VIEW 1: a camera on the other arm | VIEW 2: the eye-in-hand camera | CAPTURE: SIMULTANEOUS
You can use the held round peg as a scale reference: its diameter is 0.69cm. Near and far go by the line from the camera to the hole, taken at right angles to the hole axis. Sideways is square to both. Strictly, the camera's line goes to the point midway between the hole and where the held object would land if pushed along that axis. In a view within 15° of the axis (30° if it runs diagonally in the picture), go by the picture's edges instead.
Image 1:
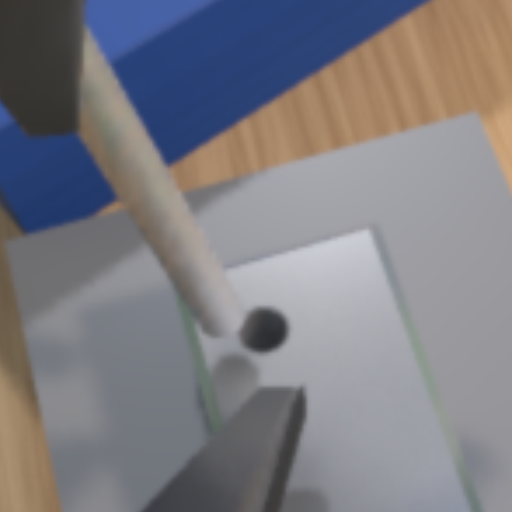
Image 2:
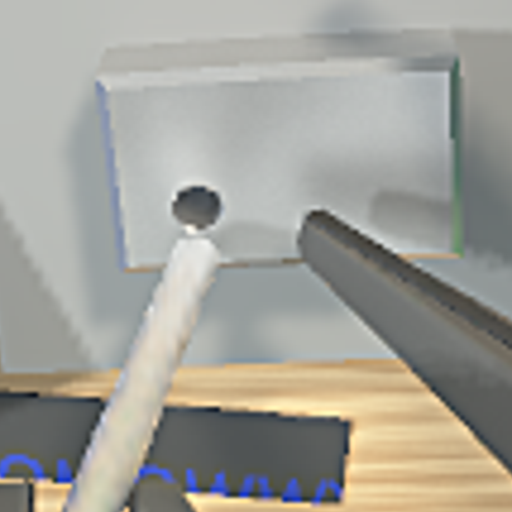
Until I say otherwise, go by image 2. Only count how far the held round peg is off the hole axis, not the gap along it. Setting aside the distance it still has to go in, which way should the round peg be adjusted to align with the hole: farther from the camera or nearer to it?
Nearer
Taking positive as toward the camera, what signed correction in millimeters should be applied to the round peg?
+4.8 mm
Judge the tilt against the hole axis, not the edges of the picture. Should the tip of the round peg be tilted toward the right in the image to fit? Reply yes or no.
no
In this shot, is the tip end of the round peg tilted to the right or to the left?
It's tilted to the right.
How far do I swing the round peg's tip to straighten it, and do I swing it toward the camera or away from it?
9.5°, away from the camera
